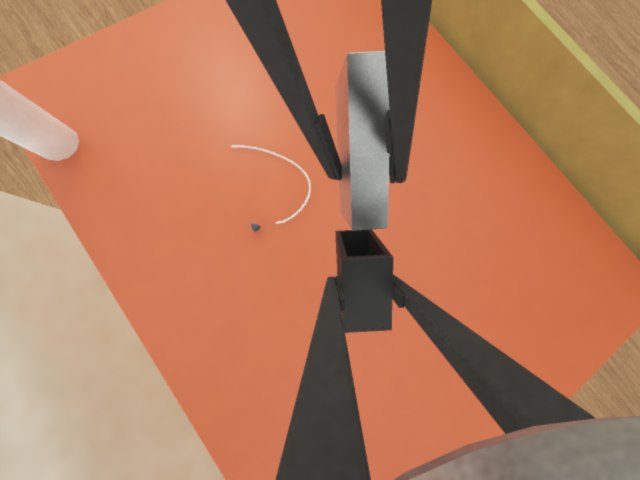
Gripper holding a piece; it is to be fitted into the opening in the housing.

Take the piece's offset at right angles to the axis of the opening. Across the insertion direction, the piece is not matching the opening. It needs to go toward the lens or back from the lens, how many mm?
Back from the lens, 2.7 mm.
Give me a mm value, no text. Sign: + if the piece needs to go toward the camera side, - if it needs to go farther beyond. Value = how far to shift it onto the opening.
-2.7
